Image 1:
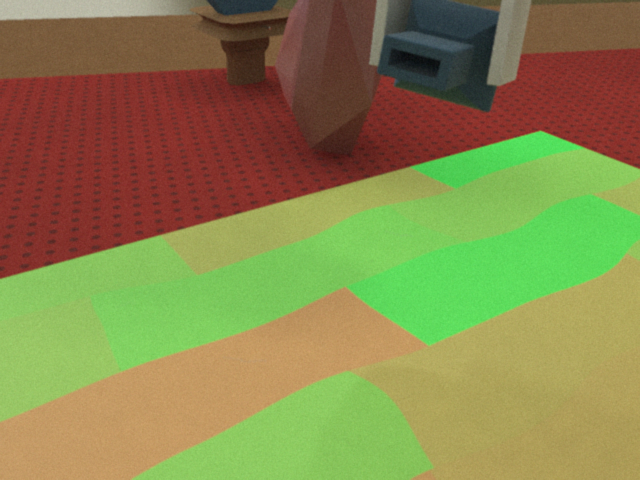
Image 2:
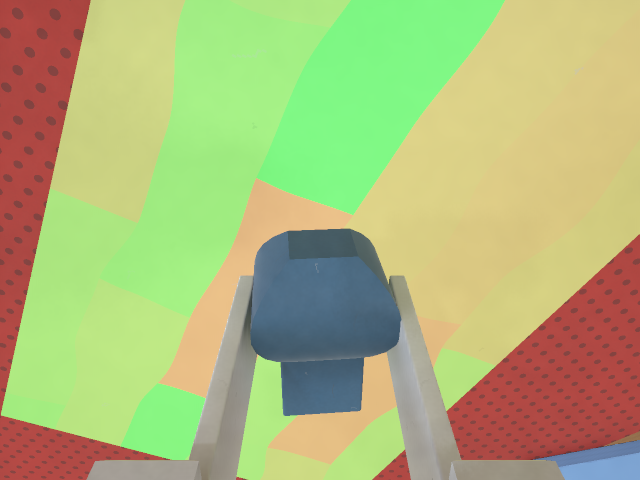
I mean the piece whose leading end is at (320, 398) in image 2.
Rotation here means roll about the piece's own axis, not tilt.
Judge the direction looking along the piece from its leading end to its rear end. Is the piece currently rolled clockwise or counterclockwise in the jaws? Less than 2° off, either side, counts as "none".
Clockwise

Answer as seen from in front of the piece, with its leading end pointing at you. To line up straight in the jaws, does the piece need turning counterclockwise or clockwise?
Counterclockwise

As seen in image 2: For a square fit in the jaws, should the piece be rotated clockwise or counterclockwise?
Clockwise
